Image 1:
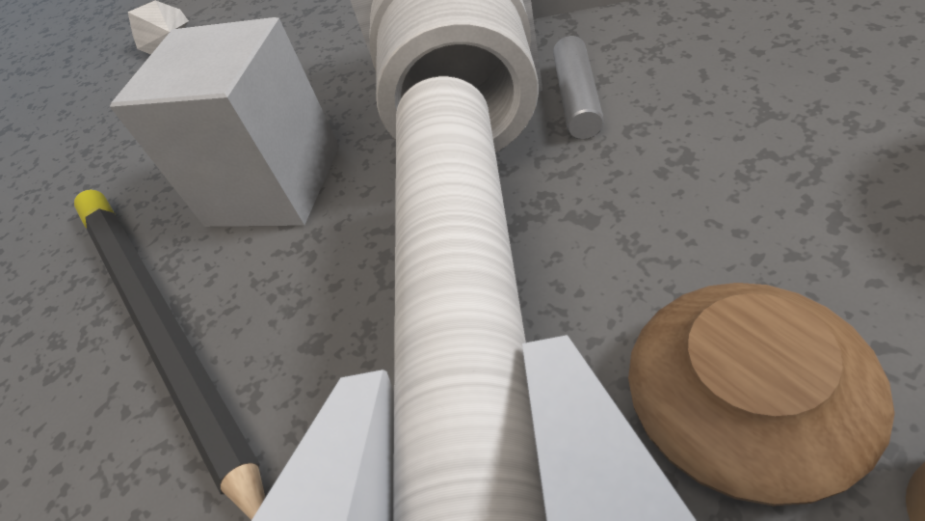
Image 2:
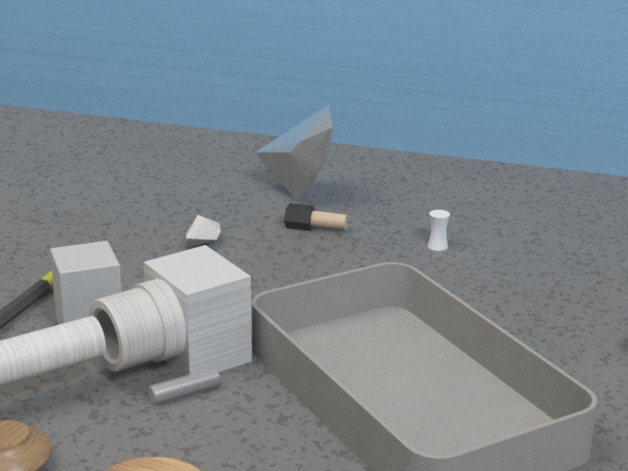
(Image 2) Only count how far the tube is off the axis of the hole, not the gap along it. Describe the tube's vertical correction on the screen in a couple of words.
Move it down
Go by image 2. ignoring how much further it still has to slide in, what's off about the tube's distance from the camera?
it's too far
